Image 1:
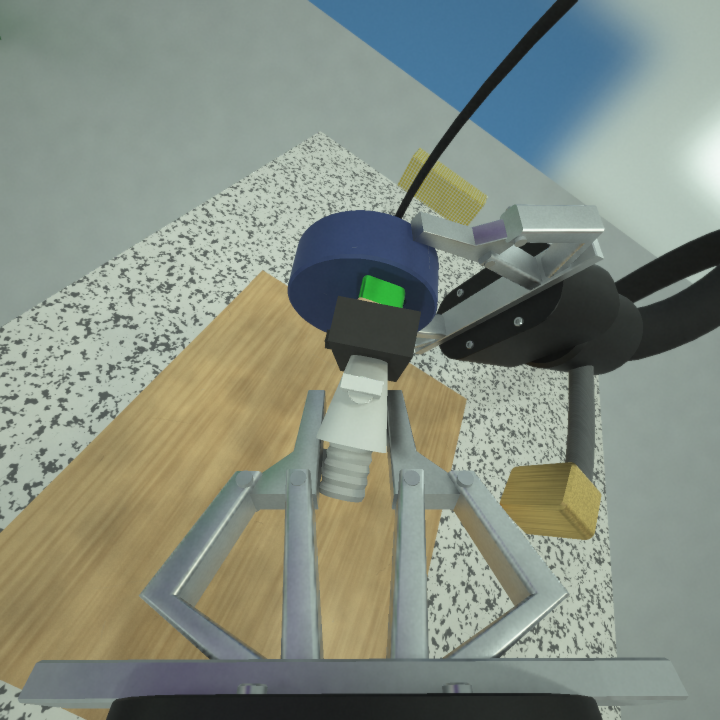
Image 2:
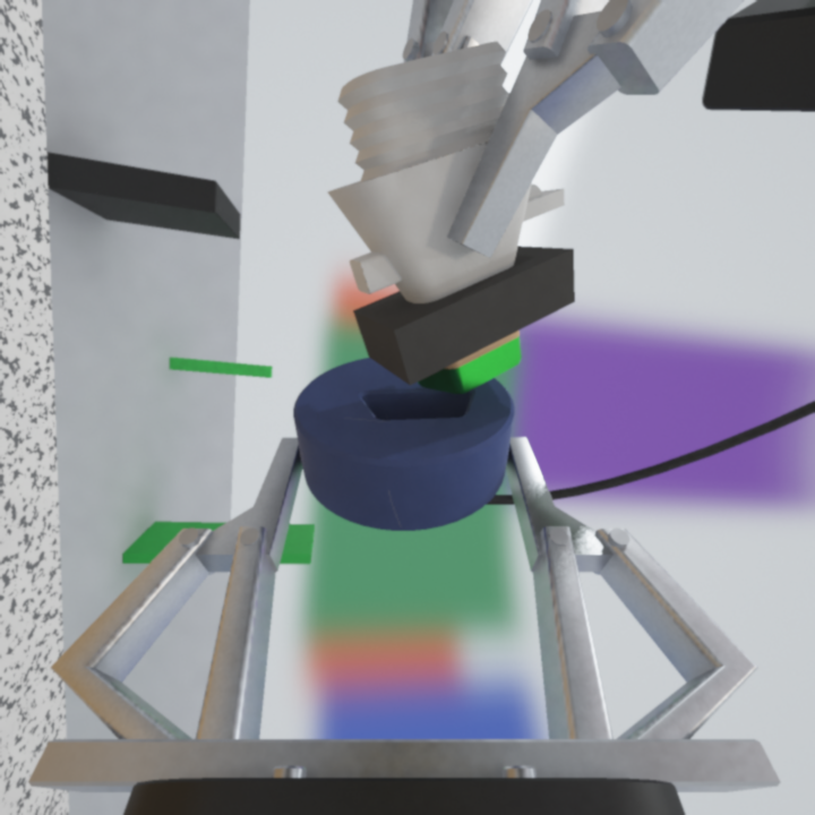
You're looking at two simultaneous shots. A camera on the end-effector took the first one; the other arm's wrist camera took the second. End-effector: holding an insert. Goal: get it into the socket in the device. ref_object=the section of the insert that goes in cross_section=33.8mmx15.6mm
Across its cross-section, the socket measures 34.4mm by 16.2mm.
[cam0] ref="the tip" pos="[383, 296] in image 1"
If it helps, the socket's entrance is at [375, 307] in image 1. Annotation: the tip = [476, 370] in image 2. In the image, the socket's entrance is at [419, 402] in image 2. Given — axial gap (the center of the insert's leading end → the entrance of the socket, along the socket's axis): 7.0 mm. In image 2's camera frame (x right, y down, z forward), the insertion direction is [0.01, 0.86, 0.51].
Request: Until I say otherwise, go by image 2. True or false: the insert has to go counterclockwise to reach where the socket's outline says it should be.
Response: False.
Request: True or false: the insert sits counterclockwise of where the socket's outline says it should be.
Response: True.
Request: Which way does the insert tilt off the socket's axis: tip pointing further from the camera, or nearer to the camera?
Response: Further
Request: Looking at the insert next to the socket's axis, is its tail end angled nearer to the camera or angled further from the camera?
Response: Nearer
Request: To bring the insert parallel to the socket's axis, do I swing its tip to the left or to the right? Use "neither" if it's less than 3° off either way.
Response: Left
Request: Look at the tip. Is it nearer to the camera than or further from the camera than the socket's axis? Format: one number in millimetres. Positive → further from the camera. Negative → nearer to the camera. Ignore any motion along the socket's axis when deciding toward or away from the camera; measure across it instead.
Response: 8.9
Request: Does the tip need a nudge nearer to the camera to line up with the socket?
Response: Yes
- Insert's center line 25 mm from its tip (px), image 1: [370, 358]
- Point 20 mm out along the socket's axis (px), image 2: [419, 338]
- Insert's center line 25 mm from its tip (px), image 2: [462, 290]
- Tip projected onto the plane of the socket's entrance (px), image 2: [474, 391]
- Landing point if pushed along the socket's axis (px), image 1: [384, 281]
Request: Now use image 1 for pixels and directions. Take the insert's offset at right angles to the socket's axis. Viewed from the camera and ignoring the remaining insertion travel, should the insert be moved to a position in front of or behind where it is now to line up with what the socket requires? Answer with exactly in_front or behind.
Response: behind
